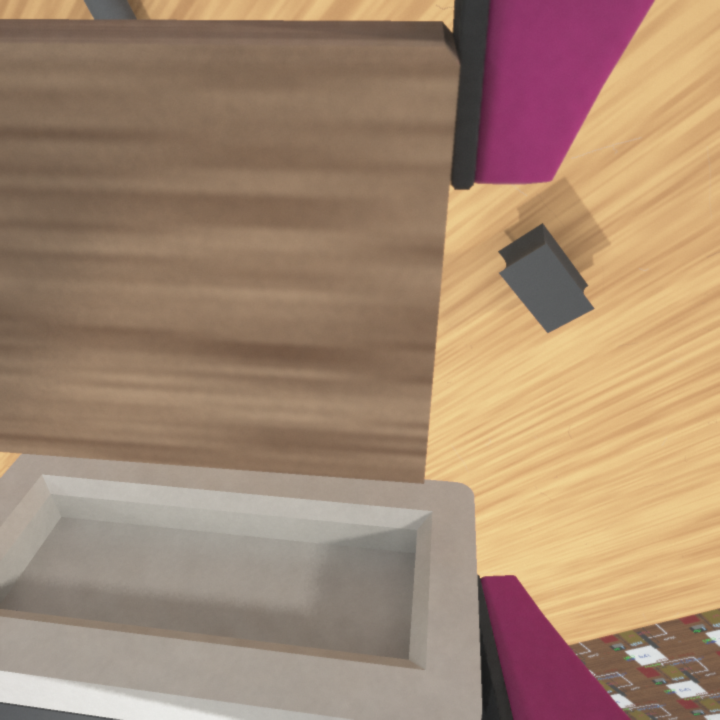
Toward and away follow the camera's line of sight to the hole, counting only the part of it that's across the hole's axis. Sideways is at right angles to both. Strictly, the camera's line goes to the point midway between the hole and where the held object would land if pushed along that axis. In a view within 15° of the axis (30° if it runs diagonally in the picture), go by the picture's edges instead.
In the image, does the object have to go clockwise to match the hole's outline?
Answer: Yes.

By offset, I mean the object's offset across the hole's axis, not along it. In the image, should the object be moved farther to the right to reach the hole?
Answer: No

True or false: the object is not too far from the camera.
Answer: False

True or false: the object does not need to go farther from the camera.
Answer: True

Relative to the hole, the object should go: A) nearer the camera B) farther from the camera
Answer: A
